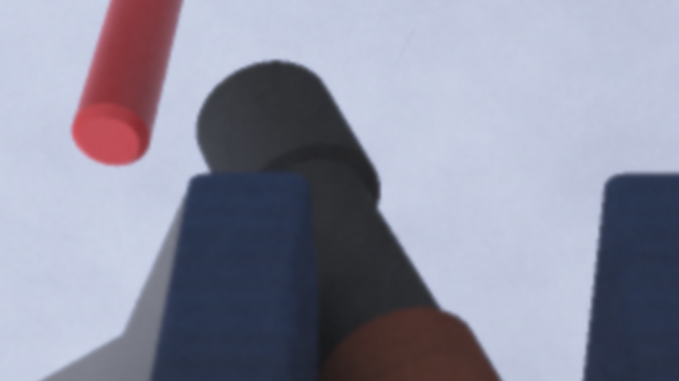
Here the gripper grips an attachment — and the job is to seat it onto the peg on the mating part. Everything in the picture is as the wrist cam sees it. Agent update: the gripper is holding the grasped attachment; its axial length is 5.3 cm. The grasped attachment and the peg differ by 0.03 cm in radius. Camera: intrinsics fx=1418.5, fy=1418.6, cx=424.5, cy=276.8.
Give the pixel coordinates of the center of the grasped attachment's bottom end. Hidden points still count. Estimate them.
(263, 119)

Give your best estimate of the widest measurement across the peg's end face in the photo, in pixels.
60 px

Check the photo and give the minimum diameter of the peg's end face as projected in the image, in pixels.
45 px

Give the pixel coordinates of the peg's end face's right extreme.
(138, 148)

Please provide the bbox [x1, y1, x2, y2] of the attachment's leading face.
[194, 58, 331, 177]

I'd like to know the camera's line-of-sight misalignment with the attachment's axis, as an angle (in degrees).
38°

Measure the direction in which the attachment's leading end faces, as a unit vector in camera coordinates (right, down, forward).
[-0.37, -0.63, 0.68]

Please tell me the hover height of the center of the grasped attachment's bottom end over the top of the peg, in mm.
2 mm

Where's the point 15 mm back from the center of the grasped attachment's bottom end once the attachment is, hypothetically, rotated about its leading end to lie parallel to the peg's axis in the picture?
(245, 249)

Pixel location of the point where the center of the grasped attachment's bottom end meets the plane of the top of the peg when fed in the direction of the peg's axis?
(266, 103)

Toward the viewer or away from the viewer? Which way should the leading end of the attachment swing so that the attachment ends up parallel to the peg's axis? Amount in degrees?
Toward, 6°

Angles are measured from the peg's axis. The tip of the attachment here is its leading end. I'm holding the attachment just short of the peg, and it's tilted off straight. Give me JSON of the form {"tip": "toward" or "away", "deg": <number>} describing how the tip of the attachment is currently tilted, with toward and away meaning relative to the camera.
{"tip": "away", "deg": 6}

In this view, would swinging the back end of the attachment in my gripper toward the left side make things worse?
No

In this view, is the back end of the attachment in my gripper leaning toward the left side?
No

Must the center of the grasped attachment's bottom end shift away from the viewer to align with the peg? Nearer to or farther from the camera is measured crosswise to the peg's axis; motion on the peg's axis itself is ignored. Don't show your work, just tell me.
Yes
